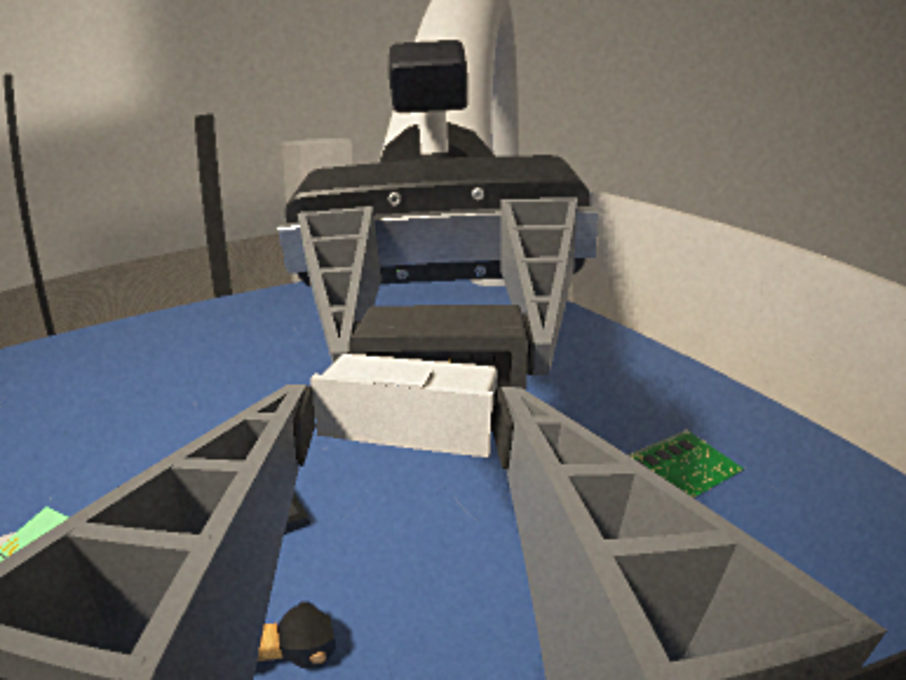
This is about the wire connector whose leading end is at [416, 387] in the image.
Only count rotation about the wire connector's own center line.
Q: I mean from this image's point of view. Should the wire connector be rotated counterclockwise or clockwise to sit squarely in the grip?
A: Clockwise
